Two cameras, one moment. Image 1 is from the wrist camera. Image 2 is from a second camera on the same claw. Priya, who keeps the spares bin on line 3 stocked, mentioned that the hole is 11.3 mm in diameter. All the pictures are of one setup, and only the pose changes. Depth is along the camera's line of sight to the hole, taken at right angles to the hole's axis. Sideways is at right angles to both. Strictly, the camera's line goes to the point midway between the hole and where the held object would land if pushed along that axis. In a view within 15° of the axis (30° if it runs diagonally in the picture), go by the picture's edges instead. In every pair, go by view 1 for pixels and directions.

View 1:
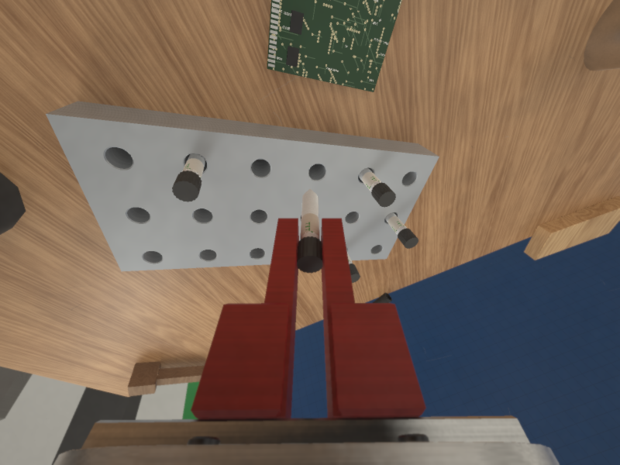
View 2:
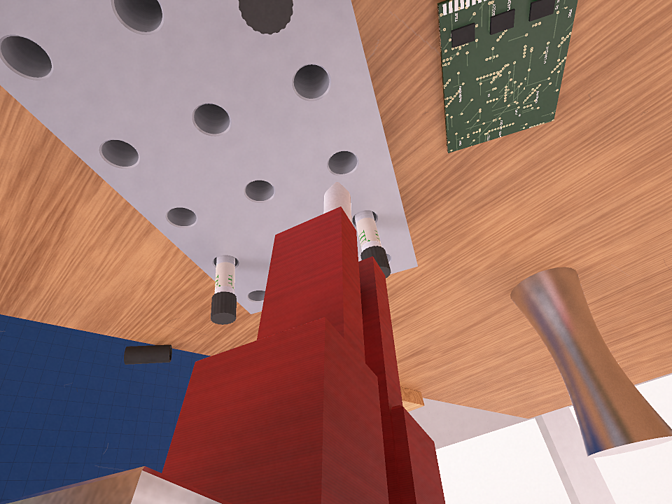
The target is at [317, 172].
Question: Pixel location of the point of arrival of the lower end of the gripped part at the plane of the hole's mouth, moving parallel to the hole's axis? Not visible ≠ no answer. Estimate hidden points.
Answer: [303, 175]

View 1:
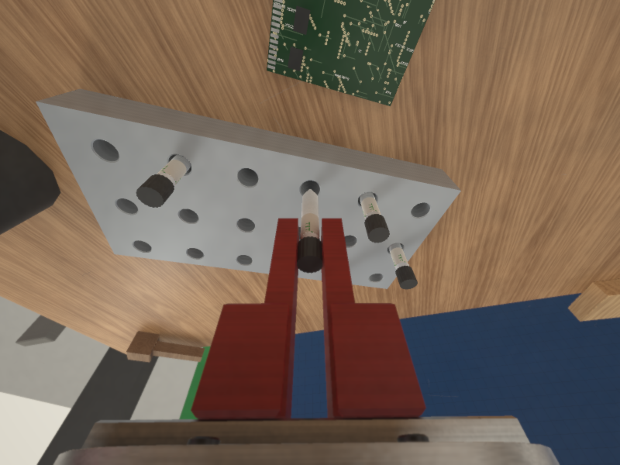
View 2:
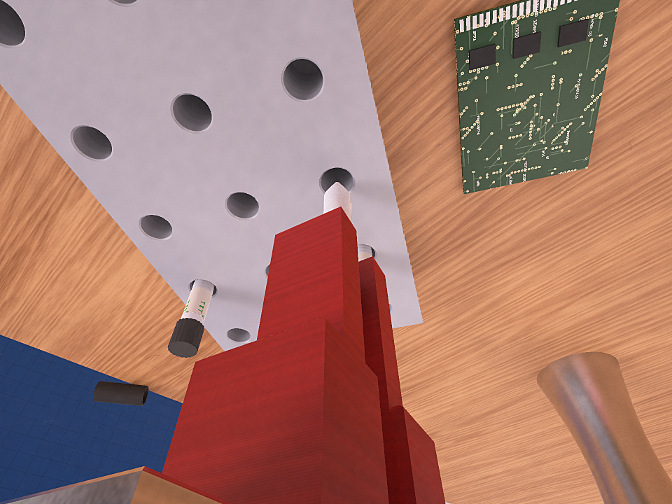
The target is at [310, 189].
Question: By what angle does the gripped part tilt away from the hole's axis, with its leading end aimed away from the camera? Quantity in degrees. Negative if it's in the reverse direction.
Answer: 0
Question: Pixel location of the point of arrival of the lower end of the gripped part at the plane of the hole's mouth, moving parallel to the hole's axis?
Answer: [310, 189]

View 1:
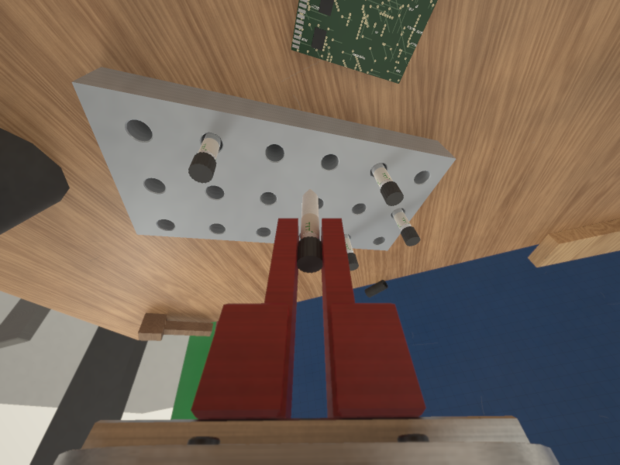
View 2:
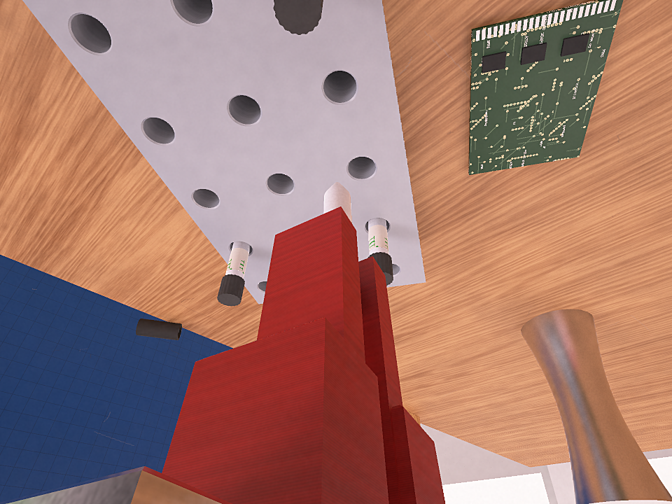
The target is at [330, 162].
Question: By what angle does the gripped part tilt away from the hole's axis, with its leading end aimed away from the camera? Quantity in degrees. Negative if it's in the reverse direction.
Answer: 7
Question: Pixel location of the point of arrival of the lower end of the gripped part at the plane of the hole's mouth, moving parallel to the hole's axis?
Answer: [305, 167]
